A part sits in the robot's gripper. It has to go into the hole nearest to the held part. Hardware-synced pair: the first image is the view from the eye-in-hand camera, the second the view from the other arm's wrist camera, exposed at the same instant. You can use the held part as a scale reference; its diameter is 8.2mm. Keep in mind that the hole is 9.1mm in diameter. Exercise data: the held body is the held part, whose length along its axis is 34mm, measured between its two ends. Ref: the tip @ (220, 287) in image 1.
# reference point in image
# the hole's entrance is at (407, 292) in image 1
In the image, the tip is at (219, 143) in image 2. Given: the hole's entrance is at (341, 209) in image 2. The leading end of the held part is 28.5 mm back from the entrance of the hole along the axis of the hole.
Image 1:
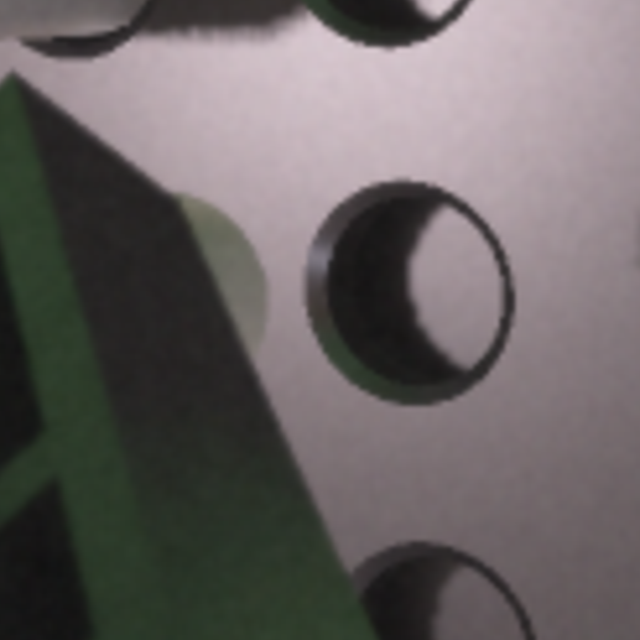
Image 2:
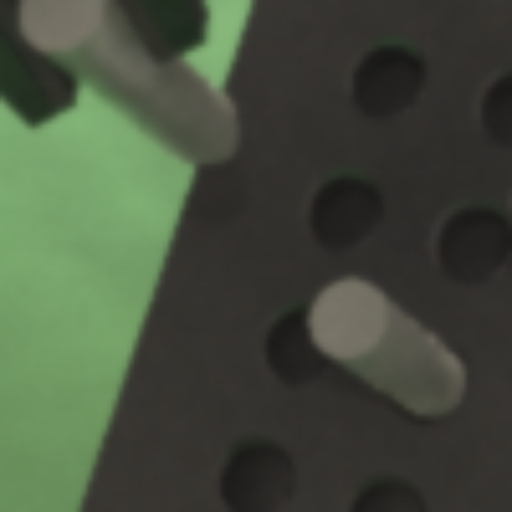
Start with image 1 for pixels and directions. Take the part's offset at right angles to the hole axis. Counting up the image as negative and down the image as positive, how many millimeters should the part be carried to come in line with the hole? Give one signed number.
+2 mm
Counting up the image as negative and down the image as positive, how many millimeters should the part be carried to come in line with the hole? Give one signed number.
+2 mm
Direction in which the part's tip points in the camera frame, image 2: [0.28, 0.19, 0.94]
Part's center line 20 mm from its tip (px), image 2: (133, 70)
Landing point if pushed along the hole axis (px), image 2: (314, 226)
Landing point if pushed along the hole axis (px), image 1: (456, 234)
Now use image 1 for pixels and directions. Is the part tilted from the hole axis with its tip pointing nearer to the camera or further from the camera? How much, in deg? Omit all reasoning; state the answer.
0 deg
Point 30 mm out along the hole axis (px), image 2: (244, 119)
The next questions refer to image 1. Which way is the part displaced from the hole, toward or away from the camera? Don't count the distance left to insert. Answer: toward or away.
toward
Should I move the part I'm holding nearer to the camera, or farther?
I should move it farther.
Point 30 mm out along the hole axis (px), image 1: (149, 359)
